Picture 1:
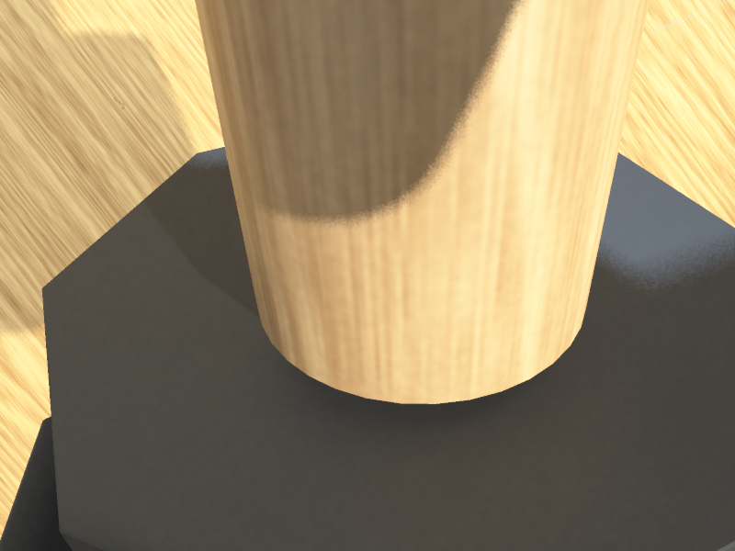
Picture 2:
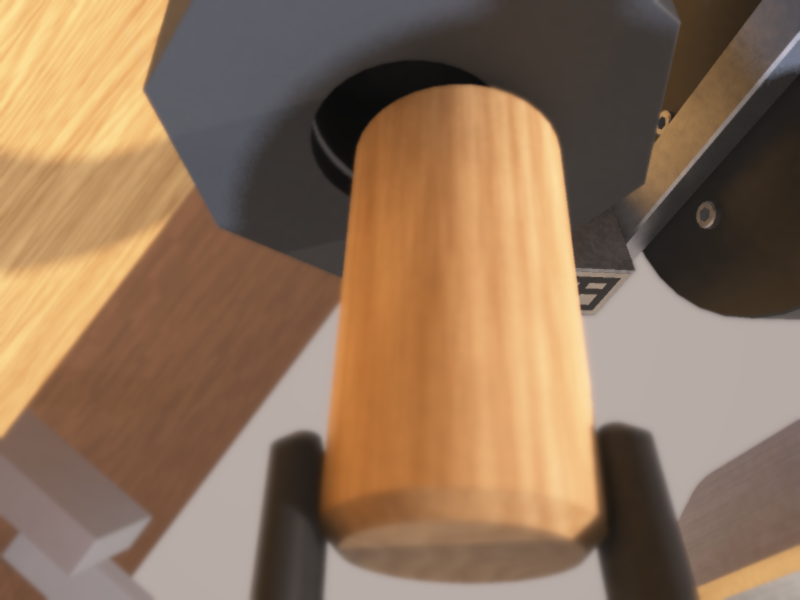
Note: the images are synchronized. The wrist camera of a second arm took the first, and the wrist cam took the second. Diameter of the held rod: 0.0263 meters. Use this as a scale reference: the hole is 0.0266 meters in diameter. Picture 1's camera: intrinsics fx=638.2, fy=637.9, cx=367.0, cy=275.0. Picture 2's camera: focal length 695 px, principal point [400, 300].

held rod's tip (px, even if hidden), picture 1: [418, 299]
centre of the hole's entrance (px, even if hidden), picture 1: [402, 270]
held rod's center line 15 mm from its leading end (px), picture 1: [417, 133]
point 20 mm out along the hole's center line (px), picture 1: [402, 58]
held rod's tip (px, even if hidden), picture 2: [456, 156]
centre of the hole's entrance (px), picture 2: [411, 144]
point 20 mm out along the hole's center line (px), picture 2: [415, 266]
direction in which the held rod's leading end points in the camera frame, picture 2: [0.04, -0.83, 0.56]
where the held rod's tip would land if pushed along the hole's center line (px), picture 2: [455, 147]
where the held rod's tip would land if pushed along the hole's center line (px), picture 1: [418, 313]
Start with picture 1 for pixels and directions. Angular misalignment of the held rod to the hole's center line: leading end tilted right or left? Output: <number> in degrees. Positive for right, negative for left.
+1
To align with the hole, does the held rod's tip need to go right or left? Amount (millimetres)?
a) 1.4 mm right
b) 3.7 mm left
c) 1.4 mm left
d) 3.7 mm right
c
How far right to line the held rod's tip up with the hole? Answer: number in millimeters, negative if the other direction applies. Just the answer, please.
-1.4
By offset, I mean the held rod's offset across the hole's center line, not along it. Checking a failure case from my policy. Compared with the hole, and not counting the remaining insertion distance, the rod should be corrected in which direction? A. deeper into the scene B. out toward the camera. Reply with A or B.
A
